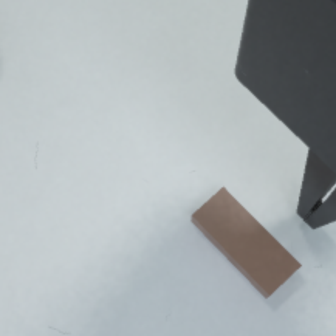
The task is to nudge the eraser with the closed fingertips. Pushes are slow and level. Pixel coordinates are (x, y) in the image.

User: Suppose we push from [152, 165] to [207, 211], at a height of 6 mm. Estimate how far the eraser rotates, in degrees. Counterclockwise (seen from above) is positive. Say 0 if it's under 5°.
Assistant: 0
